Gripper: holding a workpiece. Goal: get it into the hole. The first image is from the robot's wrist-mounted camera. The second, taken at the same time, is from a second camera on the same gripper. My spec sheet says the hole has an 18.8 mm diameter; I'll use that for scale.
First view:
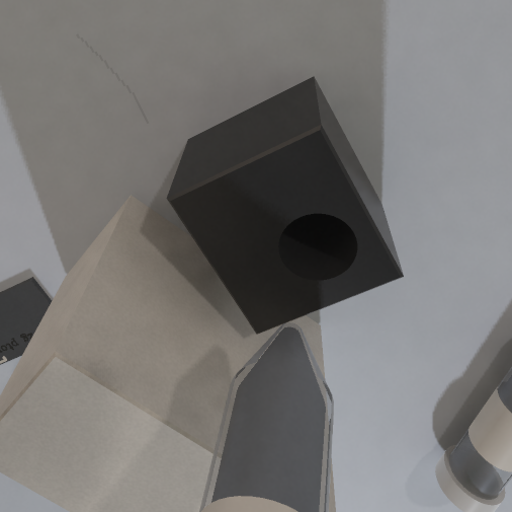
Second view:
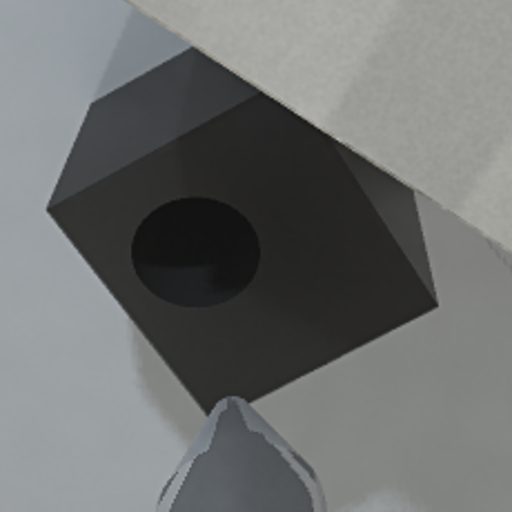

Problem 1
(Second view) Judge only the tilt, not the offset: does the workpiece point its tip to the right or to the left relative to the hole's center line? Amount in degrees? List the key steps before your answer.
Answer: Tip at (231, 412)
10 mm back along its center line: (236, 473)
If it were straight, that would be at (226, 478)
The difference has a component of 9.7 px to the right
At about 9.21 px/mm, that's 9.7 / 9.21 = 1.1 mm
Its rear end leans asin(1.1 / 10) = 6° that way, so its tip points to the left
Final answer: 6° left
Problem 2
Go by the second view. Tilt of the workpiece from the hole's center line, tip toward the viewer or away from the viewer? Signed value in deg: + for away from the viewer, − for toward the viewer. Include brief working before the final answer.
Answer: Tip at (231, 412)
10 mm back along its center line: (236, 473)
If it were straight, that would be at (226, 478)
The difference has a component of 5.2 px toward the viewer
At about 7.34 px/mm, that's 5.2 / 7.34 = 0.7 mm
Its rear end leans asin(0.7 / 10) = 4° that way, so its tip points away from the viewer
Final answer: 4
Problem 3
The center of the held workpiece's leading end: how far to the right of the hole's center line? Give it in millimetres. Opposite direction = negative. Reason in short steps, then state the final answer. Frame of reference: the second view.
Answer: Tip at (231, 412), hole at (196, 253)
Gap along the axis ≈ 31.2 mm
Pushed straight in, it lands at (243, 260)
Its miss has a component of 47.4 px to the right
Scale that way ≈ 6.86 px/mm
Offset = 47.4 / 6.86 = 6.9 mm
Final answer: 6.9
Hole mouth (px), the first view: (317, 247)
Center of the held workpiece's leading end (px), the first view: (290, 331)
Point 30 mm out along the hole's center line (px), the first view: (325, 334)
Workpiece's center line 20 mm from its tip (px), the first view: (277, 420)
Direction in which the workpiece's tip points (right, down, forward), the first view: [0.19, -0.43, 0.88]
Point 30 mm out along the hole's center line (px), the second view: (174, 398)
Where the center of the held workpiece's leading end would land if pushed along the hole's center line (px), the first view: (289, 241)
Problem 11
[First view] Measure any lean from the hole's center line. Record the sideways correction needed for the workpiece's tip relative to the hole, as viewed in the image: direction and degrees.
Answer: Left, 7°
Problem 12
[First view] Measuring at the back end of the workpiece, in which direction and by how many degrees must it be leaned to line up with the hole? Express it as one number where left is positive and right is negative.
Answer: -7°
